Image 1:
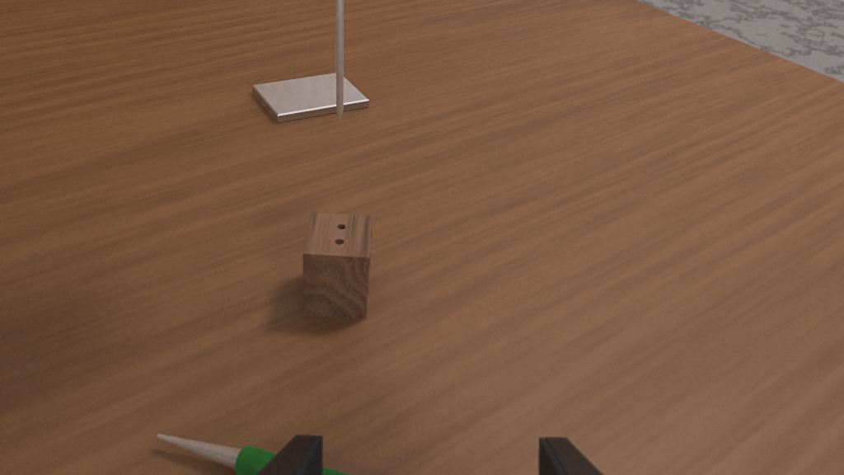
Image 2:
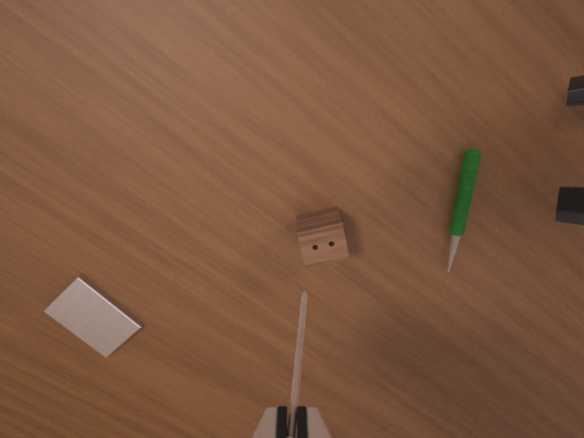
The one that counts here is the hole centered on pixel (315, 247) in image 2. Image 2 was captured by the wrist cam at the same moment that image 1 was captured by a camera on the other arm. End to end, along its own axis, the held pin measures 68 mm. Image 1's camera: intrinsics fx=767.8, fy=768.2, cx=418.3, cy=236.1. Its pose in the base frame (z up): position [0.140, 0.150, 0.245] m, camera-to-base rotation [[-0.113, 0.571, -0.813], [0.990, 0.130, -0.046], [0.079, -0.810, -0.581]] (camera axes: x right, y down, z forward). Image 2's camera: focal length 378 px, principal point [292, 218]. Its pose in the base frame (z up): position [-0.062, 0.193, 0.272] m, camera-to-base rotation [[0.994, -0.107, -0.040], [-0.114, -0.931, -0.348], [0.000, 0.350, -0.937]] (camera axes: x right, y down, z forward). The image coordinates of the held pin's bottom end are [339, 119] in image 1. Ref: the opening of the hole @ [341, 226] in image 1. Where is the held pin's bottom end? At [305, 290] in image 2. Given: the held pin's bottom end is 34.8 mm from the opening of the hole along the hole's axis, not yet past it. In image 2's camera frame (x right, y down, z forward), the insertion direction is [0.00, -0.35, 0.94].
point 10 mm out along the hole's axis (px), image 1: [342, 200]
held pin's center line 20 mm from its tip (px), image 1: [339, 54]
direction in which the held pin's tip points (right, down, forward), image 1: [-0.05, 0.86, 0.50]
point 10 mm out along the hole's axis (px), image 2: [316, 256]
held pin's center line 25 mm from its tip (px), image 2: [301, 330]
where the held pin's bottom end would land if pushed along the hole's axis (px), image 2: [302, 253]
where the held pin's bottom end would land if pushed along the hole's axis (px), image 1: [337, 214]
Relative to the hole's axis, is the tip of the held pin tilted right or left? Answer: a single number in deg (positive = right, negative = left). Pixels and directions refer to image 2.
+5.2
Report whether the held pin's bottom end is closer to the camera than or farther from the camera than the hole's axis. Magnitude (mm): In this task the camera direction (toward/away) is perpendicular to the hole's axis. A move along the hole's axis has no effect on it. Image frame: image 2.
2.6 mm farther
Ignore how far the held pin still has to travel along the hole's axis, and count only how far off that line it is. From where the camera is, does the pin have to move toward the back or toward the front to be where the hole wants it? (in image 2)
front
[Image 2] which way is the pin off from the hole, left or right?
left
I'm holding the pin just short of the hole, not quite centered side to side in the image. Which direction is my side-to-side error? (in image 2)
Leftward.
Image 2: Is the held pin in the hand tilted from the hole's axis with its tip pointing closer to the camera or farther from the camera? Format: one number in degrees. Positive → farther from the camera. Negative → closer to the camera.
-2.2
